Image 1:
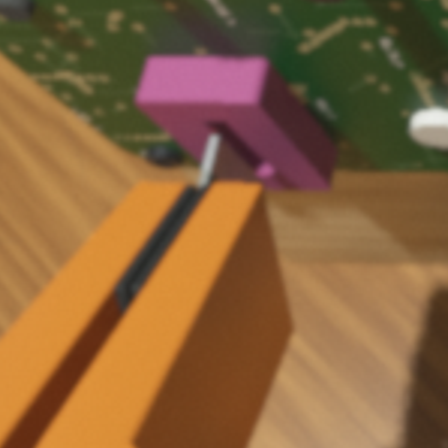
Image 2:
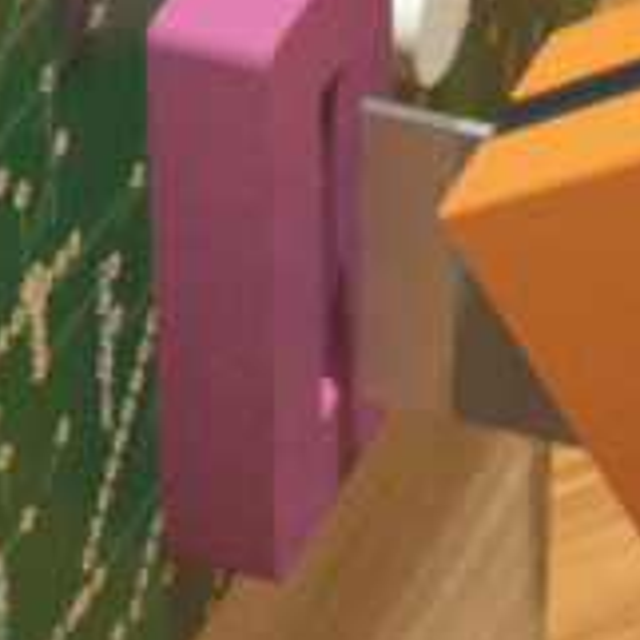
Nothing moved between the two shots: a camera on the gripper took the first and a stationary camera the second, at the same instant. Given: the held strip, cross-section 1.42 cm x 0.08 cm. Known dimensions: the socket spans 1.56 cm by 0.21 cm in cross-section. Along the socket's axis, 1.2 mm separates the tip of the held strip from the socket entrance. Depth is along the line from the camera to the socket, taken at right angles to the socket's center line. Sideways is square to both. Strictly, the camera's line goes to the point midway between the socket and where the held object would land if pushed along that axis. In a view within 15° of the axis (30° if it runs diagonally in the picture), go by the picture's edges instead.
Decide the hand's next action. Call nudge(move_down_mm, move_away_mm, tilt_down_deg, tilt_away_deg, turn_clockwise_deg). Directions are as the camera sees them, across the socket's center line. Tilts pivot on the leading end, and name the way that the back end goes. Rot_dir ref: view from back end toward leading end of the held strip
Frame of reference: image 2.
nudge(0.0, 0.0, 0, 0, 0)
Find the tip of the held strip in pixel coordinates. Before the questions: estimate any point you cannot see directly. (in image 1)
(239, 160)
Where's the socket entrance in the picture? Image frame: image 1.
(242, 150)
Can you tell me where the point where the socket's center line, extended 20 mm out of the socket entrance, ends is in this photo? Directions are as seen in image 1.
(198, 330)
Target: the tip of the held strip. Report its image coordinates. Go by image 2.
(362, 249)
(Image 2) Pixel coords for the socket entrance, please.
(334, 243)
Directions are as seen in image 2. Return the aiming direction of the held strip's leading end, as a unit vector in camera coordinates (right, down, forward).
[-0.94, -0.22, 0.28]
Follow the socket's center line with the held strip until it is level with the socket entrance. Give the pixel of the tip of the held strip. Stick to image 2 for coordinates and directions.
(334, 243)
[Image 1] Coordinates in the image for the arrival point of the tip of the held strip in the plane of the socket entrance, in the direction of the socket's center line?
(242, 150)
